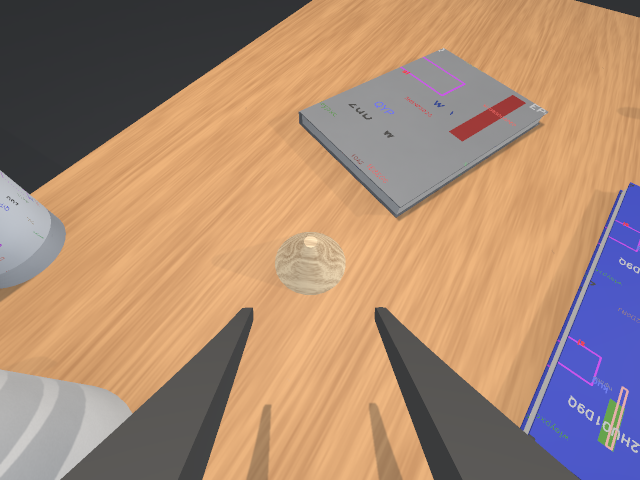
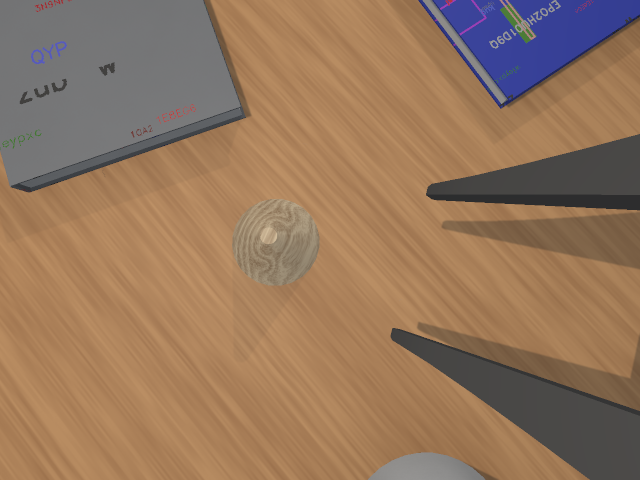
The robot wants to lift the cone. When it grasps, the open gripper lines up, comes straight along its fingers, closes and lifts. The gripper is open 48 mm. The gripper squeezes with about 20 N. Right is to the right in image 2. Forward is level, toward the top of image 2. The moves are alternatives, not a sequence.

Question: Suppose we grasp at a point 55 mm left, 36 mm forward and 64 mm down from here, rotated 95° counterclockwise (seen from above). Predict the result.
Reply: The fingers miss it, and close on air.

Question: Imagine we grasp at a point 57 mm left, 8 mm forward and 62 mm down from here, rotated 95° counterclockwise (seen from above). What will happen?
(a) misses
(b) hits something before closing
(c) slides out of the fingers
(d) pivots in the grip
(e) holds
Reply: c
